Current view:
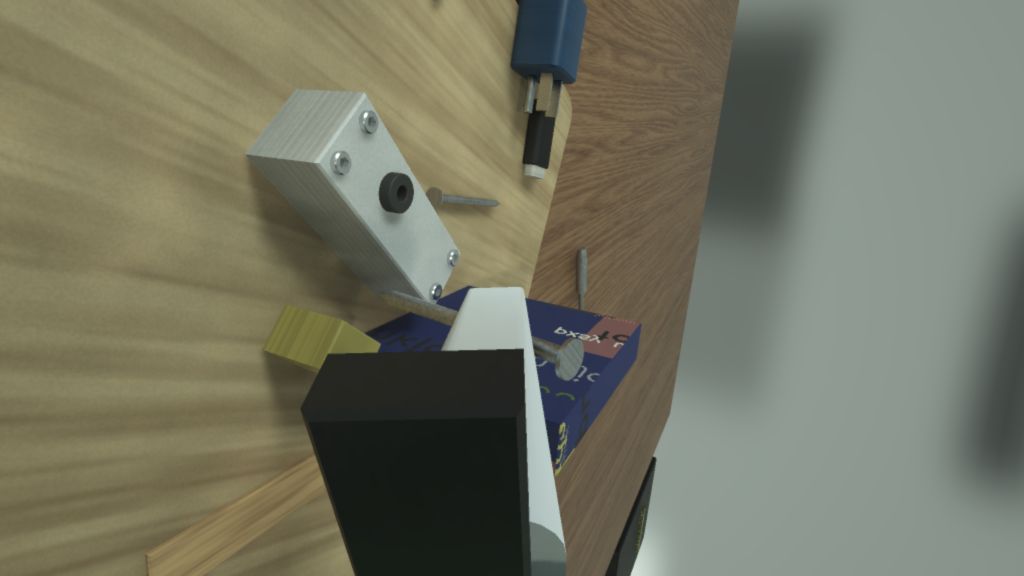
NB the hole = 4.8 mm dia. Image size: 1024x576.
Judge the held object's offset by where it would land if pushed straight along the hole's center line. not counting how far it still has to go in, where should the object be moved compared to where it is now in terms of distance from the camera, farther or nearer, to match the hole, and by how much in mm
farther, 18.9 mm

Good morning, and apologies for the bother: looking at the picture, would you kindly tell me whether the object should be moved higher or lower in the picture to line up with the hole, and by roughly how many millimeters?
Higher, by 28.7 mm

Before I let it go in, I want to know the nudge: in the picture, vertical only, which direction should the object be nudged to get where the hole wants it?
Up

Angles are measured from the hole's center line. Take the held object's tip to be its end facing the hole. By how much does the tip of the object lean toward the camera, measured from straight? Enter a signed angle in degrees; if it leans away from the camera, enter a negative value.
-13.4°

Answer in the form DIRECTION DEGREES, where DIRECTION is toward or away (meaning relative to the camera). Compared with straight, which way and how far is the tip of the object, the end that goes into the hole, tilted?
away 13.4

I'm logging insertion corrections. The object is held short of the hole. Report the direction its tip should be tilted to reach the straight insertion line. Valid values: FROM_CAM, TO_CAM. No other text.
TO_CAM
